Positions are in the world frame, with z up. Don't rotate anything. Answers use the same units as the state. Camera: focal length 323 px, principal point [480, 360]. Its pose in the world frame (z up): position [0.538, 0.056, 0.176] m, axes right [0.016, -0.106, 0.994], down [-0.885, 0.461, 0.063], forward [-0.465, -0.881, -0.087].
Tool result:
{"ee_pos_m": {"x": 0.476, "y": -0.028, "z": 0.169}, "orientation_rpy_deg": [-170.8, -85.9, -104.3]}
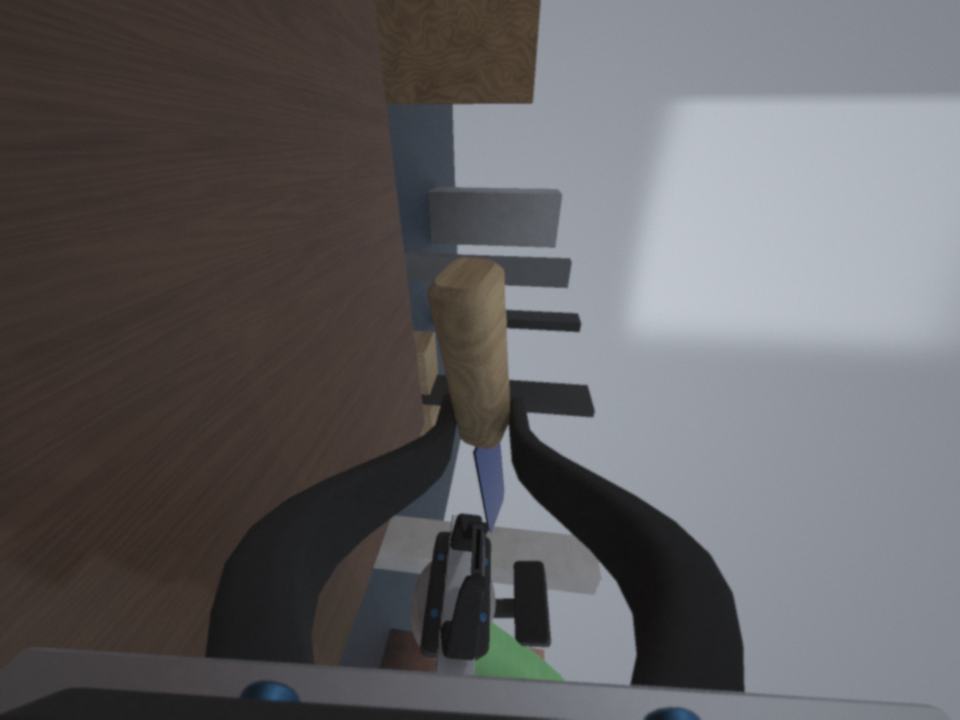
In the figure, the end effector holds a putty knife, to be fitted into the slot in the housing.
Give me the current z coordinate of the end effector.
0.169

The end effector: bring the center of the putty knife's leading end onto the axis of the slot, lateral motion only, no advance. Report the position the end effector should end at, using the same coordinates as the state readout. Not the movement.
{"x": 0.476, "y": -0.027, "z": 0.158}

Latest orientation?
[-170.8, -85.9, -104.3]

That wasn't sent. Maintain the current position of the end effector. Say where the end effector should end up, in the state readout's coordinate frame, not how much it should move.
{"x": 0.476, "y": -0.028, "z": 0.169}
